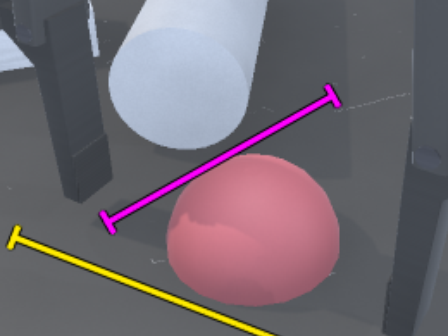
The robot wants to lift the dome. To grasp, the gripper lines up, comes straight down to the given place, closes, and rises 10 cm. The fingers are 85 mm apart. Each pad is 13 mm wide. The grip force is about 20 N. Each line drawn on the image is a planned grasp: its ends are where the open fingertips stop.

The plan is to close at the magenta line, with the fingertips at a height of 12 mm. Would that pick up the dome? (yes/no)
no
